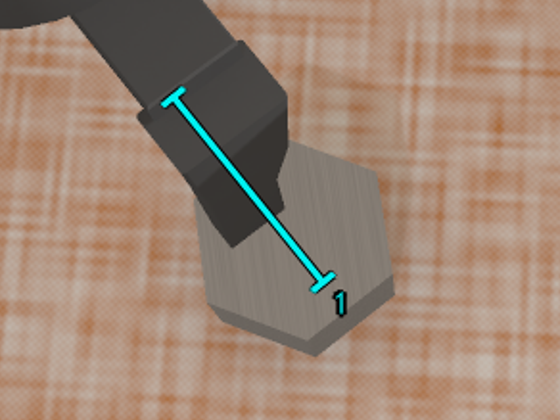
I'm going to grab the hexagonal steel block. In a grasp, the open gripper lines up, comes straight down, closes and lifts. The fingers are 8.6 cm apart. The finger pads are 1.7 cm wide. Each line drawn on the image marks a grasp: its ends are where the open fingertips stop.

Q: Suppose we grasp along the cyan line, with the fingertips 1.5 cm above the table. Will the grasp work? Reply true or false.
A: false
